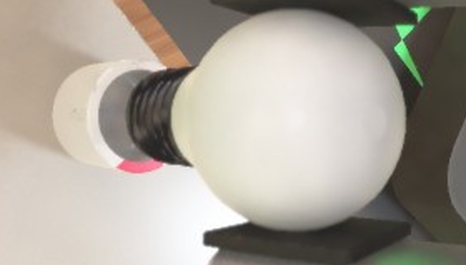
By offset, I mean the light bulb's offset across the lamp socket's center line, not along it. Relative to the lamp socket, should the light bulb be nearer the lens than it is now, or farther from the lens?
Farther
